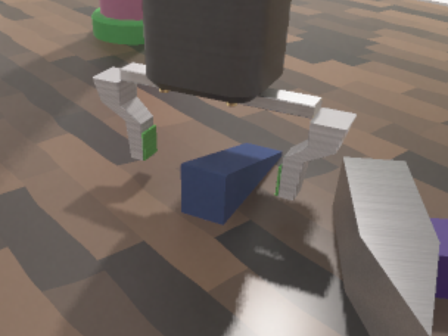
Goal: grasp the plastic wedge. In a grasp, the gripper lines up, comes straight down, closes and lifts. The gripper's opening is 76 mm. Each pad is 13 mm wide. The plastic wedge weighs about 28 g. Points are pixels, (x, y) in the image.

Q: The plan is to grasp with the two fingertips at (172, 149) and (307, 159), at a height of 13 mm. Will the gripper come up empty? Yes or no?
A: Yes
